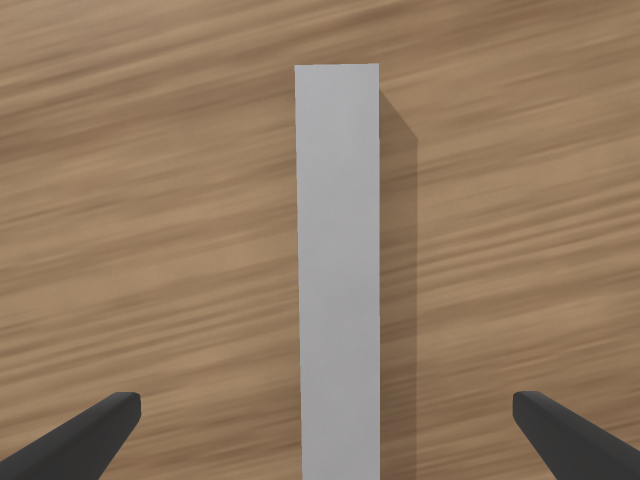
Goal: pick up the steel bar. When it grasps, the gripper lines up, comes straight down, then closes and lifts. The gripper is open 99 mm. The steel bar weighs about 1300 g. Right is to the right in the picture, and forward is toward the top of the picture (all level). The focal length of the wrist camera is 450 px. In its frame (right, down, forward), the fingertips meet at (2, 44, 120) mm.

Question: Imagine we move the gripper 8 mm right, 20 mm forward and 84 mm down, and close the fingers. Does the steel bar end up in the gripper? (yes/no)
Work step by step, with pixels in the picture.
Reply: Open fingertips: (234, 277) and (454, 276)
Their height above the table: 19 mm
Way in: clear.
The fingers overlap it by 7 mm from their tips.
Width at the pads: 34 mm
Once gripped, the pads press on it head-on.
Weight: about 1300 g
Center of mass: (338, 276), 1 mm horizontally from the middle of where it's gripped
The pads can hold that.
Answer: yes
